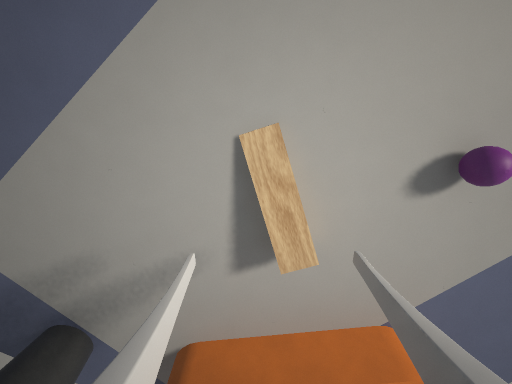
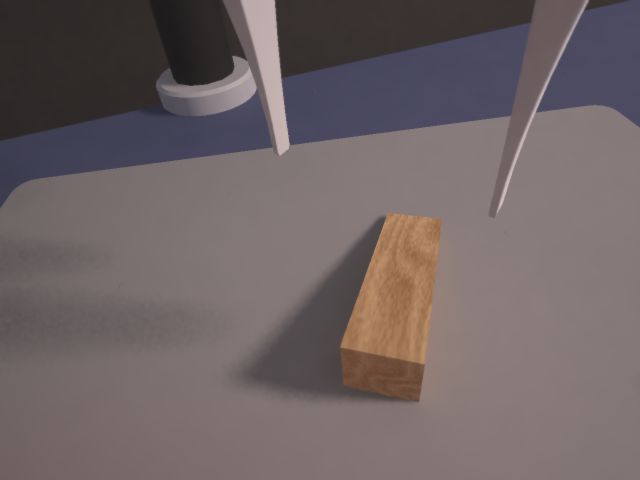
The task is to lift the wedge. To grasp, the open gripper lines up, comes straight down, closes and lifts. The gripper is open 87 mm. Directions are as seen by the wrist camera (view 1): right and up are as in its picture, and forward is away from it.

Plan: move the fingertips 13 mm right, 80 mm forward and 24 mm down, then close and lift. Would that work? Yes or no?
No

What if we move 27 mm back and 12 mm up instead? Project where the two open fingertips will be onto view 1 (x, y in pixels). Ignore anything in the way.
[178, 248] and [380, 246]

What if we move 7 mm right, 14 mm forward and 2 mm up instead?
[213, 247] and [354, 245]
